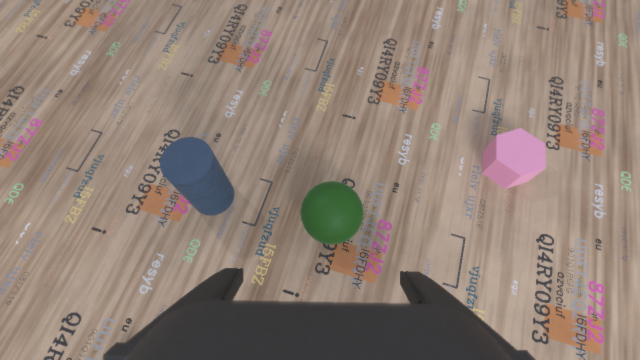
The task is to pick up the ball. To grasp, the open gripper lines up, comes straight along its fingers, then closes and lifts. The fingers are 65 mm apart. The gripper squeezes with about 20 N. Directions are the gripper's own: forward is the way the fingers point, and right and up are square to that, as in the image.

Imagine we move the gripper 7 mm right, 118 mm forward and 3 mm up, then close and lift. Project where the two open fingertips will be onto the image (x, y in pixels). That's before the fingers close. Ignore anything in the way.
(288, 210) and (376, 211)

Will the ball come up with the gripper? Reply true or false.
true

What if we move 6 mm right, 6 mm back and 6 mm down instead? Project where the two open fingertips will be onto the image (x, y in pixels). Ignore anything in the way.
(255, 295) and (418, 298)

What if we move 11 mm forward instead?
(249, 265) and (394, 267)

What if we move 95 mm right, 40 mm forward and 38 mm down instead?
(437, 318) and (559, 321)

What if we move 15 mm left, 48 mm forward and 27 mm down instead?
(235, 288) and (352, 290)
